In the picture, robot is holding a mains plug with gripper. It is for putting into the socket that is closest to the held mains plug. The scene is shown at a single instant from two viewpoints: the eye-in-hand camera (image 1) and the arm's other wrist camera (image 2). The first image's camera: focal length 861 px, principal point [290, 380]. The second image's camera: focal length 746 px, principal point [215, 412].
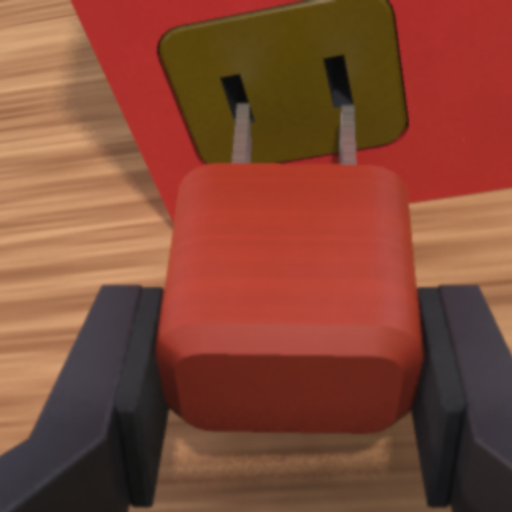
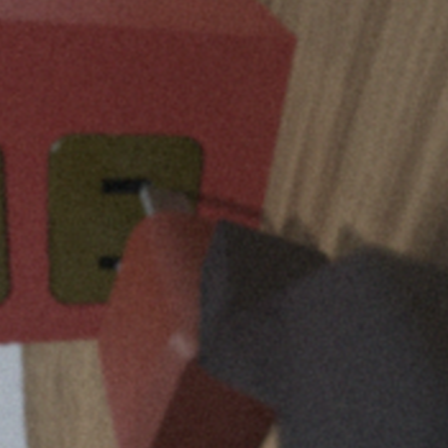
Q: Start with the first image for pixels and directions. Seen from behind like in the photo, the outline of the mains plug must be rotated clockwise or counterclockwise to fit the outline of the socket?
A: counterclockwise
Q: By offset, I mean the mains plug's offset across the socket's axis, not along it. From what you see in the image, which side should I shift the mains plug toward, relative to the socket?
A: The left
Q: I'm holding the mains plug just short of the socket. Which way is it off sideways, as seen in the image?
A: Right.
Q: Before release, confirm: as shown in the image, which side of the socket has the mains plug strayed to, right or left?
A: Right
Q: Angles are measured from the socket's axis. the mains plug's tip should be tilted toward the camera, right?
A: yes
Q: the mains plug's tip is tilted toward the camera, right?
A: no
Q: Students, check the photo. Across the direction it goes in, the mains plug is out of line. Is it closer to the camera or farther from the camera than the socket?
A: Farther
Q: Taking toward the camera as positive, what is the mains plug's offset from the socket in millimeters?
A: -3.3 mm
